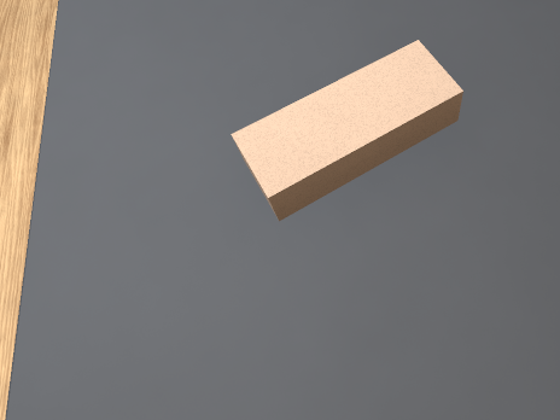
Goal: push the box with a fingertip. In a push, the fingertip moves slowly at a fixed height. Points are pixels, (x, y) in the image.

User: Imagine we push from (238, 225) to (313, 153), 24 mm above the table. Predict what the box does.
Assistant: It slides along with almost no turn.
